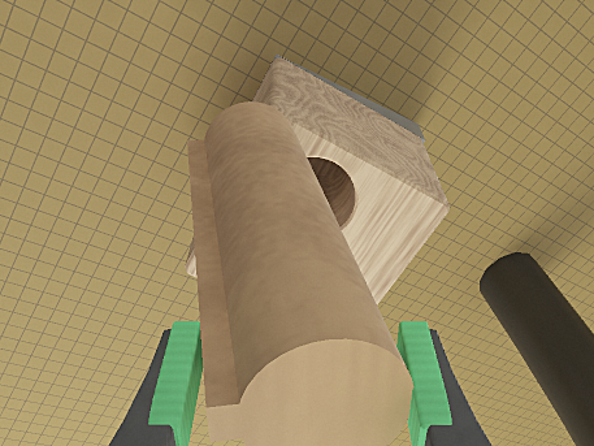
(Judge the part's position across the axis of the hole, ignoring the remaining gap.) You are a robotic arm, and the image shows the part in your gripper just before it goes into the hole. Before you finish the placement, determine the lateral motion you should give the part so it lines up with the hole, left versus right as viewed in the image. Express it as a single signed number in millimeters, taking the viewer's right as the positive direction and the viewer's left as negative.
+23.4 mm

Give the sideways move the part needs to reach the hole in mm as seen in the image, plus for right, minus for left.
+23.4 mm

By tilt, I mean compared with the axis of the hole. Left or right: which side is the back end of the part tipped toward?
Right

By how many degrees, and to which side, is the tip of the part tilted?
9° to the left

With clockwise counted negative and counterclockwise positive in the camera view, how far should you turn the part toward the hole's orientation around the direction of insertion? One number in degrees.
-29°

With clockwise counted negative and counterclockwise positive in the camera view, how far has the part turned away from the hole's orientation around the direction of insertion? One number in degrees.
+29°

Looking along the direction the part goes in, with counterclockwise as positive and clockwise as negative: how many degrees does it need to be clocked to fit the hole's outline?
-29°

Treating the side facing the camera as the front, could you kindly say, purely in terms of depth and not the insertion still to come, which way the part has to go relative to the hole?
Toward the back
